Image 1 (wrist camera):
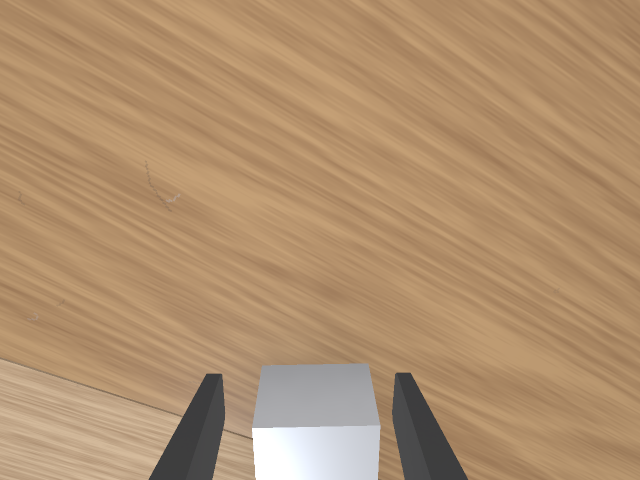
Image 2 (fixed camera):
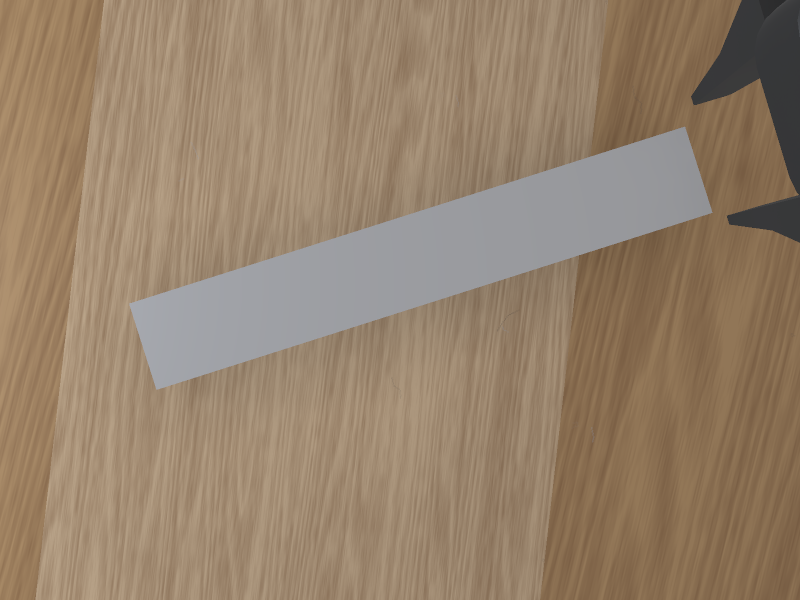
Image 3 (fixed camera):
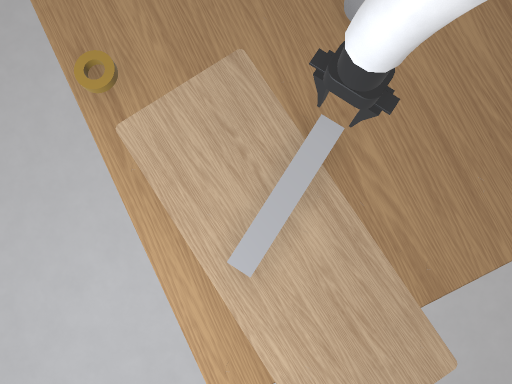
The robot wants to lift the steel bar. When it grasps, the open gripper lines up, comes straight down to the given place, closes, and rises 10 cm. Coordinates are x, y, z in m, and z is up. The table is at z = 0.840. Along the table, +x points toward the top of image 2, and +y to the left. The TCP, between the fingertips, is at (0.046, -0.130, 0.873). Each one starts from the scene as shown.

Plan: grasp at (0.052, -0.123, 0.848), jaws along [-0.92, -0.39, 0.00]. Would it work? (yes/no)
no

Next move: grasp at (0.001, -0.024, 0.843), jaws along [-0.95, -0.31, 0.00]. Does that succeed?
No.

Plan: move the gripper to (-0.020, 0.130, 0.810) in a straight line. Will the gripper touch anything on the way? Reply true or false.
true

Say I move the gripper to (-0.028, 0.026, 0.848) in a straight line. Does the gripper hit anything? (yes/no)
yes

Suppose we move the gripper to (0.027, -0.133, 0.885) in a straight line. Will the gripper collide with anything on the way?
No
